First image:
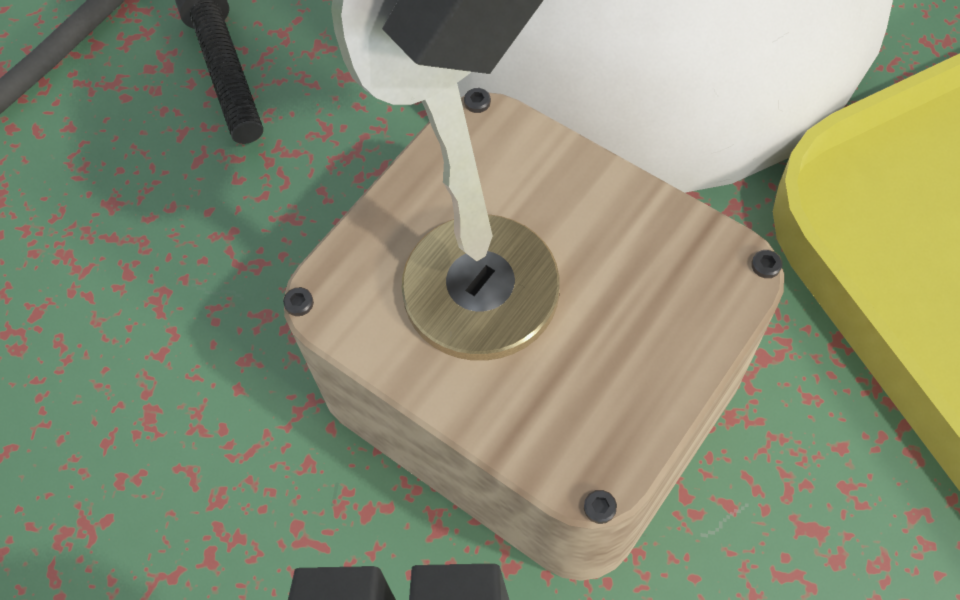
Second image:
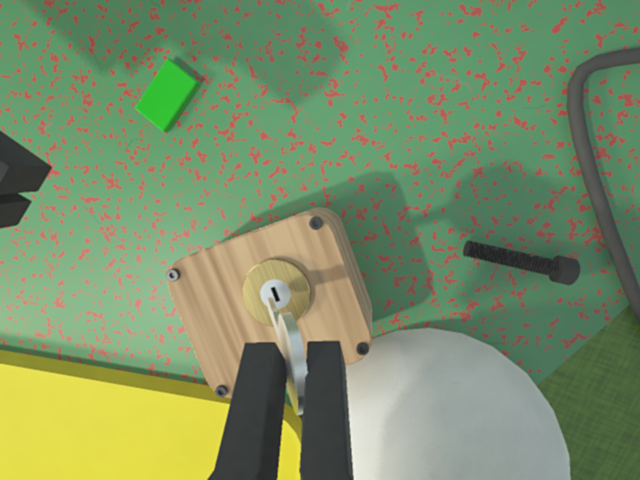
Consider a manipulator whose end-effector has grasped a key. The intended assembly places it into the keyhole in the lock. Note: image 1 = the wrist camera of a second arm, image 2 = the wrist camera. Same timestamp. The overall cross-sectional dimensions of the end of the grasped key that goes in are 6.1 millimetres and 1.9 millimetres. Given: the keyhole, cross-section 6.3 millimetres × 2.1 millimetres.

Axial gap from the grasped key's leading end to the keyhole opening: 8.9 mm
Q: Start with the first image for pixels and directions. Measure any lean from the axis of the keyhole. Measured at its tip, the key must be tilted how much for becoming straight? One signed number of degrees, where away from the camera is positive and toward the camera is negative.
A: +22°
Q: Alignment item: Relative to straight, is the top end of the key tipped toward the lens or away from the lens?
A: The top end is tipped 22° away from the lens.
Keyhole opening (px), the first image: [480, 280]
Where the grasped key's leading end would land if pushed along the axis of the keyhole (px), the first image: [480, 281]
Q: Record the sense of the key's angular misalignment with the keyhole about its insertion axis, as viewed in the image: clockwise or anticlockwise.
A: clockwise
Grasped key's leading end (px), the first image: [478, 256]
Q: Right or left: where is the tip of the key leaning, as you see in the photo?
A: right
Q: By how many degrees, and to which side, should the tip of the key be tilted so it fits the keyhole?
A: 7° to the left
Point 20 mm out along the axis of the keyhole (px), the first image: [475, 221]
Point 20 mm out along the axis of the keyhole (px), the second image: [261, 310]
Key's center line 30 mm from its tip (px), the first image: [439, 102]
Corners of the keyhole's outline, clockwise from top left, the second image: [270, 287], [274, 286], [280, 300], [275, 302]
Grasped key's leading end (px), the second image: [269, 300]
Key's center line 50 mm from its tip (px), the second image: [297, 372]
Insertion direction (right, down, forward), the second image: [0.12, -0.14, 0.98]
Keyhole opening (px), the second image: [275, 294]
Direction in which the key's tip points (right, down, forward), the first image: [0.19, 0.73, 0.65]
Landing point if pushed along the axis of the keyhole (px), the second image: [275, 294]
